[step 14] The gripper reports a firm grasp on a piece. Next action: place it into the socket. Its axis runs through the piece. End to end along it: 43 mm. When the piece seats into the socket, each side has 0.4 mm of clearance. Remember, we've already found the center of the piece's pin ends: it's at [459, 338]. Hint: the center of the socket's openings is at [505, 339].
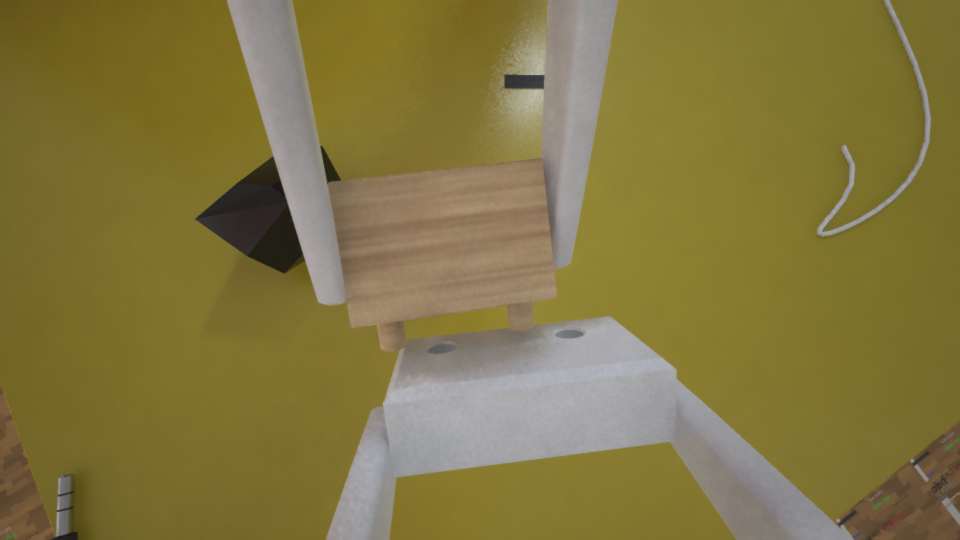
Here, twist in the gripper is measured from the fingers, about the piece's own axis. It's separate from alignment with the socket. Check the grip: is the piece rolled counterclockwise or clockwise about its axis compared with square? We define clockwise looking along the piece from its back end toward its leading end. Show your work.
Across its leading end, its midline runs from [381, 350] to [534, 326]
Square in the fingers, that would run from [380, 353] to [530, 324]
So it's rolled about 8° clockwise
Answer: Clockwise

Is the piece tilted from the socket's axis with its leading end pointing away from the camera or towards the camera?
Towards

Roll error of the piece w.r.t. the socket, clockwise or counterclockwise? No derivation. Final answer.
Counterclockwise

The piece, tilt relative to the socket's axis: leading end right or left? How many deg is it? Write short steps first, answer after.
Leading end at [459, 338]
30 mm back along its center line: [443, 223]
If it were straight, that would be at [446, 223]
The difference has a component of 3.4 px left
At about 4.01 px/mm, that's 3.4 / 4.01 = 0.8 mm
Its back end leans asin(0.8 / 30) = 2° that way, so its leading end points right
Answer: 2° right

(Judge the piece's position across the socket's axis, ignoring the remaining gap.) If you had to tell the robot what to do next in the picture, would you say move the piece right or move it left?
I'd say move it right.

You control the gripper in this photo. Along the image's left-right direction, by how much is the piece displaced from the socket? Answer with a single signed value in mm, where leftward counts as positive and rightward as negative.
+12.1 mm
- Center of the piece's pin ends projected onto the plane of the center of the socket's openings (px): [459, 345]
